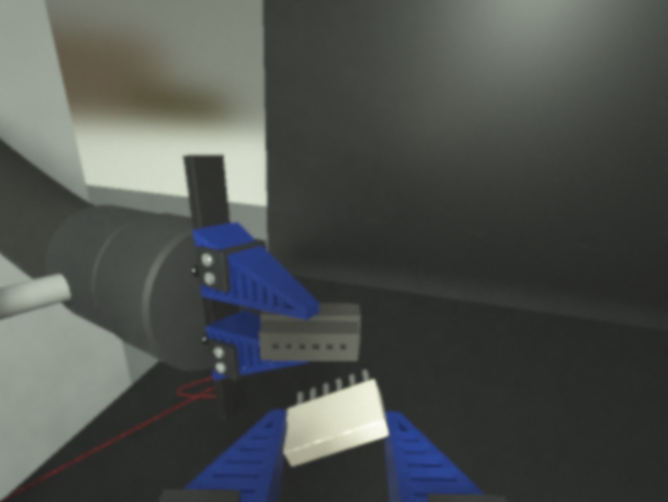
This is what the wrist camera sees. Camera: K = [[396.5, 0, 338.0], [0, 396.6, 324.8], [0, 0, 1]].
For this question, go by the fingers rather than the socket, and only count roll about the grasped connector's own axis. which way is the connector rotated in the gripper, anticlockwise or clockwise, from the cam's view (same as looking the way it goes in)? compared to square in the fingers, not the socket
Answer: anticlockwise

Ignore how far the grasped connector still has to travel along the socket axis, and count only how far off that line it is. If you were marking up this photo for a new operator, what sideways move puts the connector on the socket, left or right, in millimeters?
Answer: Left, 9.4 mm

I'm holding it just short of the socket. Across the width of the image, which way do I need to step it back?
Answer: To the left.

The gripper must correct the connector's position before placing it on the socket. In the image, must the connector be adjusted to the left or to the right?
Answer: To the left

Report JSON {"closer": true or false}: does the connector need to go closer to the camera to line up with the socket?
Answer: {"closer": true}

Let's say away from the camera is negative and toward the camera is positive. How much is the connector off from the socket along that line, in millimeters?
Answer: -10.0 mm

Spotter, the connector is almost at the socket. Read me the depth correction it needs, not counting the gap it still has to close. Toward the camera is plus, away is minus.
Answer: +10.0 mm

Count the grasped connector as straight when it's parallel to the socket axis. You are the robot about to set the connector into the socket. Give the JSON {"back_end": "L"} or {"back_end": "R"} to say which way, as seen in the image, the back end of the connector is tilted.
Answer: {"back_end": "R"}

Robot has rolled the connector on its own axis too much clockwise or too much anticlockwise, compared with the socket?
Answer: anticlockwise

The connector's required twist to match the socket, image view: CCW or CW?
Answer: CW

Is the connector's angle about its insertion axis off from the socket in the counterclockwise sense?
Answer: Yes.
